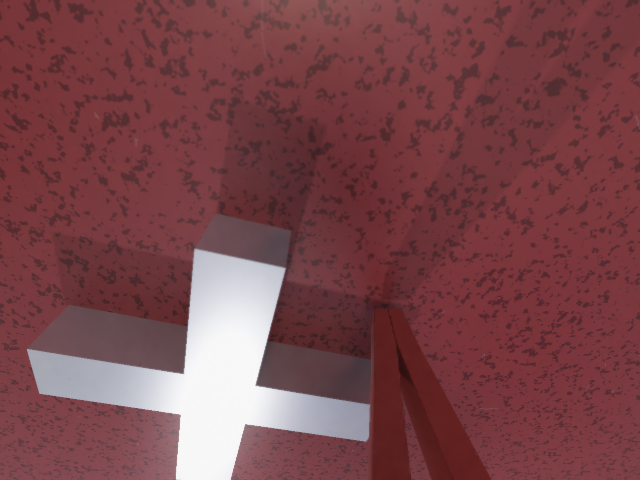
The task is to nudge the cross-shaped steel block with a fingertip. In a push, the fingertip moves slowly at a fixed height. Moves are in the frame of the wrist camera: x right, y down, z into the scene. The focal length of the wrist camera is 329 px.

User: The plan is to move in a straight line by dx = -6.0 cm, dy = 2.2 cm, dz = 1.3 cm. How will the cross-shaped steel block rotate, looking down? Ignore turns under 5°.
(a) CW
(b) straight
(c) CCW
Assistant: b

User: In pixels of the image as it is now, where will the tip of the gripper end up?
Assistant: (239, 364)

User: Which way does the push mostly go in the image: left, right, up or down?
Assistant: left

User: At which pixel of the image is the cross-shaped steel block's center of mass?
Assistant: (223, 376)

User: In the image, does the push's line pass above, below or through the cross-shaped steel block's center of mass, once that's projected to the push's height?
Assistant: Through it

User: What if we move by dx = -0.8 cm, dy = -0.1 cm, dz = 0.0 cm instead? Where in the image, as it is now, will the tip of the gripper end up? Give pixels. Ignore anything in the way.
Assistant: (364, 317)
